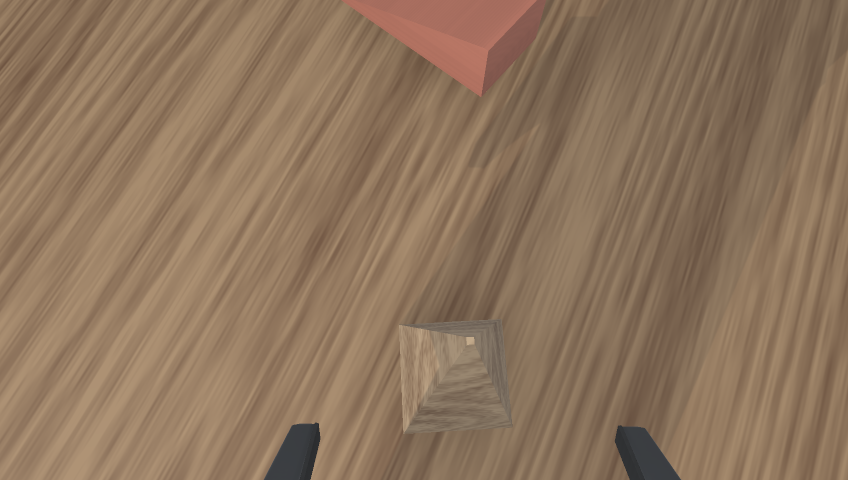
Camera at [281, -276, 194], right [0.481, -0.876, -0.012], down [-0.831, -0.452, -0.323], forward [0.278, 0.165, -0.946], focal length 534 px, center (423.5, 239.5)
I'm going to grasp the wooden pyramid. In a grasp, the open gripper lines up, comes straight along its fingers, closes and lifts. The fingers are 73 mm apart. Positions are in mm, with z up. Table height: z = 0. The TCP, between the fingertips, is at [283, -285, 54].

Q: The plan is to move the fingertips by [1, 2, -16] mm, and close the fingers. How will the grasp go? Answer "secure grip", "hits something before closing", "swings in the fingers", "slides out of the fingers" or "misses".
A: misses

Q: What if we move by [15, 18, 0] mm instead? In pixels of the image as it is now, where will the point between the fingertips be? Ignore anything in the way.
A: [432, 341]

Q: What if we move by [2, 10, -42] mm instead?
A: [433, 408]

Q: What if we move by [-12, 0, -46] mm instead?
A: [441, 463]
